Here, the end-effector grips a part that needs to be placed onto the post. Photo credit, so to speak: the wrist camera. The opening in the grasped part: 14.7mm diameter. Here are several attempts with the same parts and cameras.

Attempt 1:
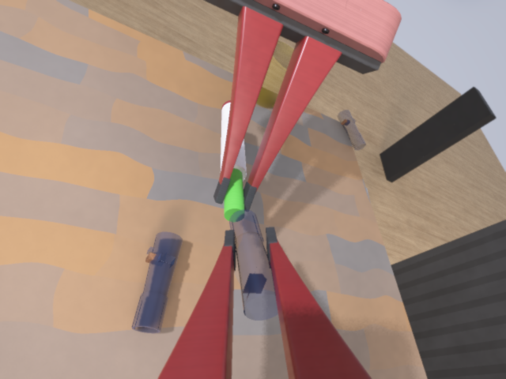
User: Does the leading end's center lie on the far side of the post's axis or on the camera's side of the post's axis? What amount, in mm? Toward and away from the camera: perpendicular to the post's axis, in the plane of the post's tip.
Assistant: Far side, 0.6 mm
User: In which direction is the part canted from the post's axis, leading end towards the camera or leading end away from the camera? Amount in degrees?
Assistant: Away, 8.1 degrees
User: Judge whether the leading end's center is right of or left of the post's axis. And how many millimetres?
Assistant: Right, 5.5 mm

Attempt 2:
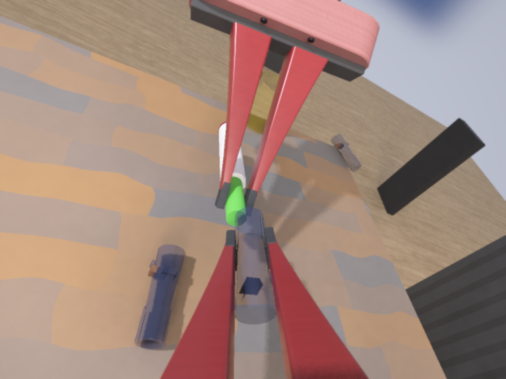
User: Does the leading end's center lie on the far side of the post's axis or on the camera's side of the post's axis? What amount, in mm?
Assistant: Camera's side, 2.3 mm
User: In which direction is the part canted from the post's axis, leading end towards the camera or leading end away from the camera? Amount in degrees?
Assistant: Towards, 8.3 degrees
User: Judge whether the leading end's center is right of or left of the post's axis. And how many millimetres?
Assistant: Right, 8.2 mm

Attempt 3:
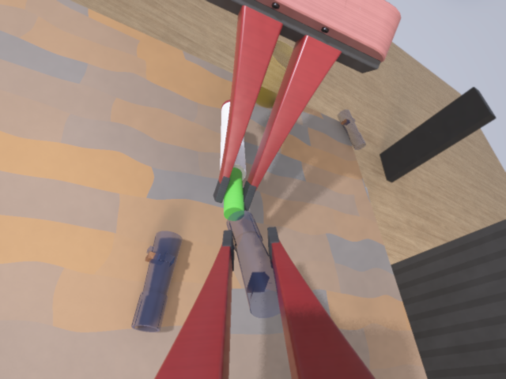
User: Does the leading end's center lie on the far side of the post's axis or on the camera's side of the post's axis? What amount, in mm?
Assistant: Far side, 1.8 mm
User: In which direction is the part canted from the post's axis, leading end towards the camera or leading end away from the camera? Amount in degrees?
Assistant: Away, 10.5 degrees
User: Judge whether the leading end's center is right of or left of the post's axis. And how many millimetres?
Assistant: Right, 3.9 mm

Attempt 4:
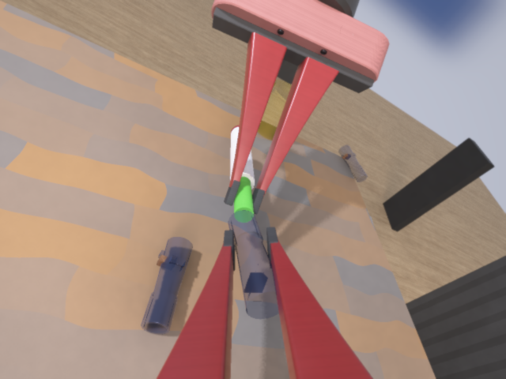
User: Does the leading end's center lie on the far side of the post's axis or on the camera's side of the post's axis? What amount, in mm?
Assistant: Camera's side, 4.6 mm
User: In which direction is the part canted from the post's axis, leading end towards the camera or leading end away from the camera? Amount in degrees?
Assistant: 0.0 degrees
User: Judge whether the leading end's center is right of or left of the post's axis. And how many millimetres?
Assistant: Left, 1.6 mm

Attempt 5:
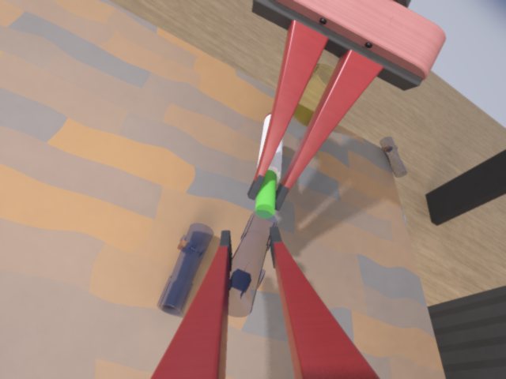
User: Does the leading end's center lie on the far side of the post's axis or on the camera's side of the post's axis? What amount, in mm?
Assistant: Camera's side, 2.4 mm
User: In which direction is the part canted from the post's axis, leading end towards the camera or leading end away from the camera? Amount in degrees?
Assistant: Away, 4.9 degrees
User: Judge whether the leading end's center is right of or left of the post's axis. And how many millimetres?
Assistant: Left, 0.3 mm

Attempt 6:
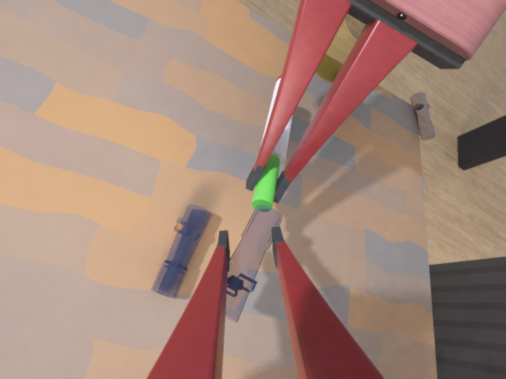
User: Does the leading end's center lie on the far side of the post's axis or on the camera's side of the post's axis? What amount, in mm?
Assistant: Camera's side, 0.9 mm
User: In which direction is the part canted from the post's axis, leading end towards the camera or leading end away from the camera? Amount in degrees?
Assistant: Towards, 10.0 degrees
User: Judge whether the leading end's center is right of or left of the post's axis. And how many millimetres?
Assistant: Right, 5.4 mm

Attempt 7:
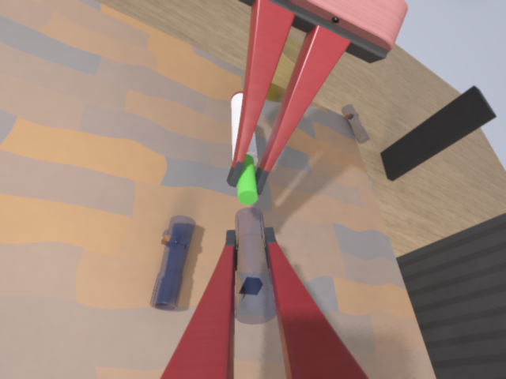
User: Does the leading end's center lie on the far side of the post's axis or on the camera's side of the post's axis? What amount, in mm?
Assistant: 0.0 mm
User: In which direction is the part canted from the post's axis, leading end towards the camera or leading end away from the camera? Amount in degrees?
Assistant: 0.0 degrees
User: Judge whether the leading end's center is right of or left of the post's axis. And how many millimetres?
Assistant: 0.0 mm

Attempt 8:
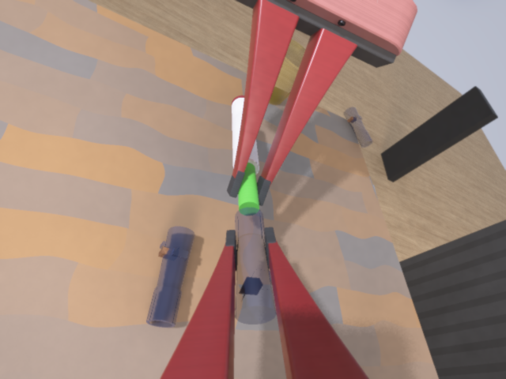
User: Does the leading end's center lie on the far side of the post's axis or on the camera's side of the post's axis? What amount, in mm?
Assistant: Far side, 1.7 mm
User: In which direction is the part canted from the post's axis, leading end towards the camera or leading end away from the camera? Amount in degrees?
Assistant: 0.0 degrees
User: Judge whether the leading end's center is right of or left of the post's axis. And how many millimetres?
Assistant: Left, 0.4 mm
